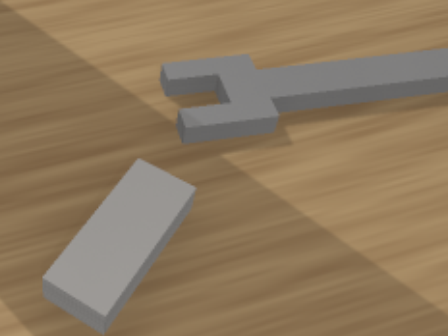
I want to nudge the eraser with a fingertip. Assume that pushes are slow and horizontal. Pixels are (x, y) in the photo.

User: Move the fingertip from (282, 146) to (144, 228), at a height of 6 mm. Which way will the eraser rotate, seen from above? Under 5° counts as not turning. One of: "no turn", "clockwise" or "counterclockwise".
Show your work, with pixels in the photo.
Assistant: In the photo, it goes mostly left.
The center of mass is at (122, 240).
The push's line passes through the center of mass.
Pushing left, through the center of mass, slides it with almost no turn.
Answer: no turn
